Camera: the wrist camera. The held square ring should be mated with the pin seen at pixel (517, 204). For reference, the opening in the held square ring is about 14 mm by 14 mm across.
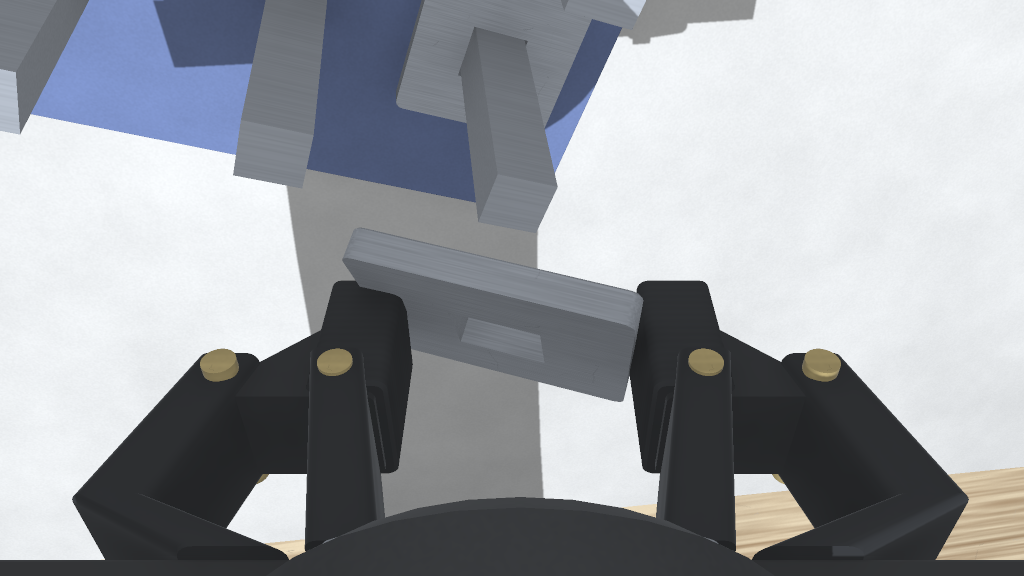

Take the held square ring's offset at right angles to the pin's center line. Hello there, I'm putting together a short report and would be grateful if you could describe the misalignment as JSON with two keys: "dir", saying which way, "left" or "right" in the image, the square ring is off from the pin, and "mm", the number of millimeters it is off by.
{"dir": "left", "mm": 4.7}

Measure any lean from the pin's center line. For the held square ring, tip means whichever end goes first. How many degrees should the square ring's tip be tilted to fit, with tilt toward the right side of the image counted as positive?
-24°

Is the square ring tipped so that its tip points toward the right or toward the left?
Its tip points toward the right.

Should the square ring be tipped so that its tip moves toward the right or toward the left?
Its tip should move toward the left.

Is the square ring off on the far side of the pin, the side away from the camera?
No

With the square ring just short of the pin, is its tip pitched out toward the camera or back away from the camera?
Out toward the camera
